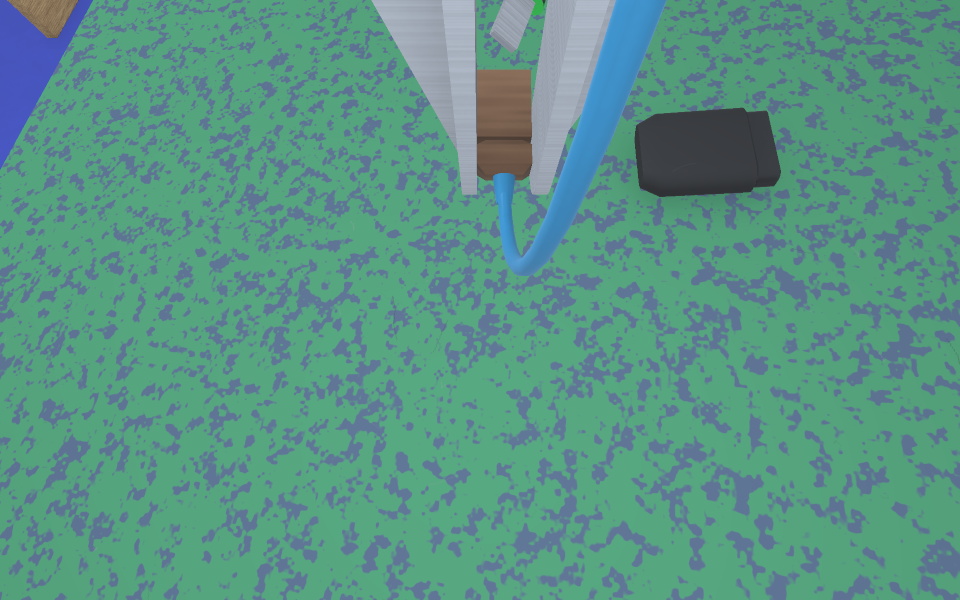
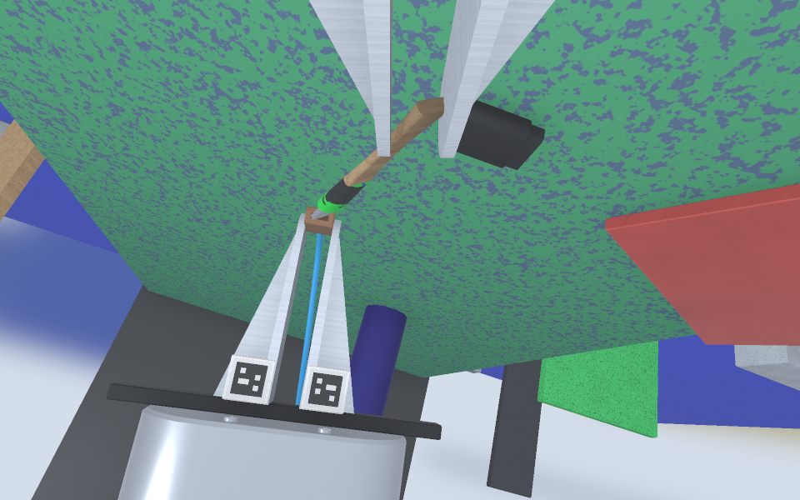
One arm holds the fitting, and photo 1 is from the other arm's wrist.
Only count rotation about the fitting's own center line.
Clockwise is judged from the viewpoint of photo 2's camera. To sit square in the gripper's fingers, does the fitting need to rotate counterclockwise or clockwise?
Clockwise
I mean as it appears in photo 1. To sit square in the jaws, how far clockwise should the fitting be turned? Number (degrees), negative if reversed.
-28
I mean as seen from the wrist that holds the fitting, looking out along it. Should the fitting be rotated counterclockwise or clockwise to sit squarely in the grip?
Clockwise
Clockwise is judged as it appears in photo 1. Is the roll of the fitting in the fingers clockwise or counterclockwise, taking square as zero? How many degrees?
Clockwise, 28°
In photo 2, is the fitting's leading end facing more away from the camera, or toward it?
Away
